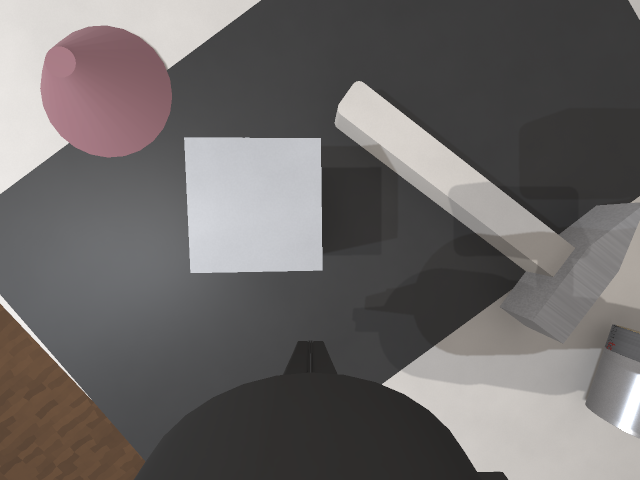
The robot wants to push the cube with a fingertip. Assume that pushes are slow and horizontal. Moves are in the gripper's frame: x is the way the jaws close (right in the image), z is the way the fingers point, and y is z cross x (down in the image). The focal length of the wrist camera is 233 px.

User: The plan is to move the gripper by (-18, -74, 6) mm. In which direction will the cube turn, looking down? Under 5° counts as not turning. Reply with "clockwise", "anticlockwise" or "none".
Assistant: anticlockwise

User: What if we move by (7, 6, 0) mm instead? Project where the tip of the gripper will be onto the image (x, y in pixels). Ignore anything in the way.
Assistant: (325, 359)
